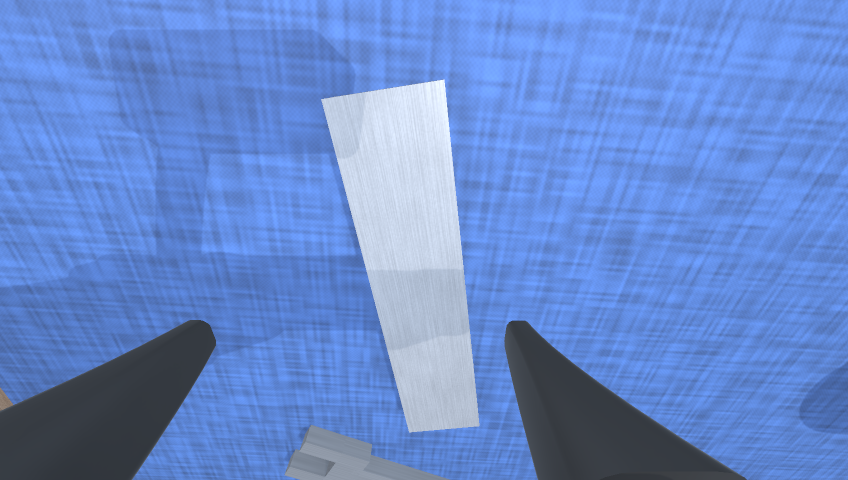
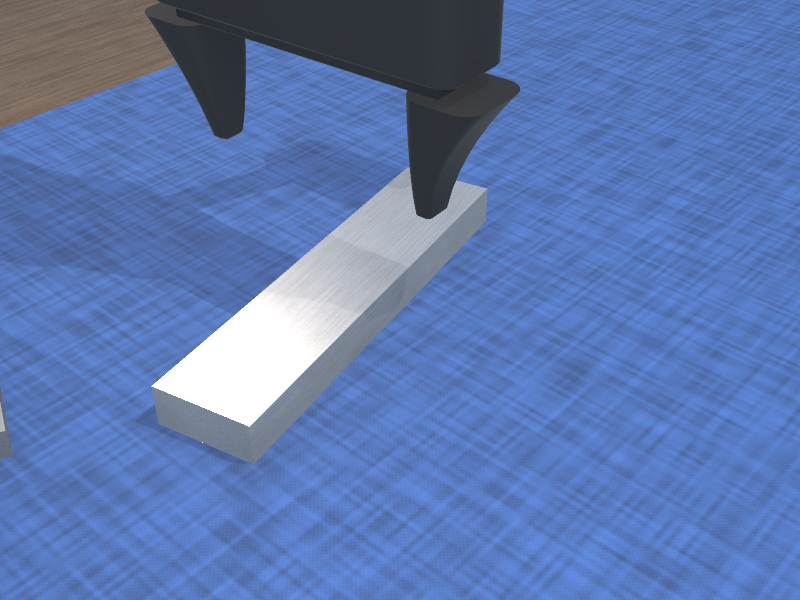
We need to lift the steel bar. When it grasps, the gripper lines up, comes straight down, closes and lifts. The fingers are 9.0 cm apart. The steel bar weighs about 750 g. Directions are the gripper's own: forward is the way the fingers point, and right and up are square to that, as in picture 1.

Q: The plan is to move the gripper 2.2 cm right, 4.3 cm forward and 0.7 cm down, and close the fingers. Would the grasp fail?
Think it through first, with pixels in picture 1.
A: Open fingertips: (327, 275) and (532, 275)
Their height above the table: 0.3 cm
Way in: clear.
The fingers overlap it by 1.3 cm from their tips.
Width at the pads: 3.8 cm
Once gripped, the pads press on it about 5° from head-on.
Weight: about 750 g
Center of mass: (421, 295), 0.7 cm horizontally from the middle of where it's gripped
The pads can hold that.
Answer: No.

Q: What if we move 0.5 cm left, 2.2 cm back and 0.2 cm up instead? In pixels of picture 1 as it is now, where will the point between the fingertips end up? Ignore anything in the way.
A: (322, 391)

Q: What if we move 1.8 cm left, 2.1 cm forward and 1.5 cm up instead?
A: (312, 256)
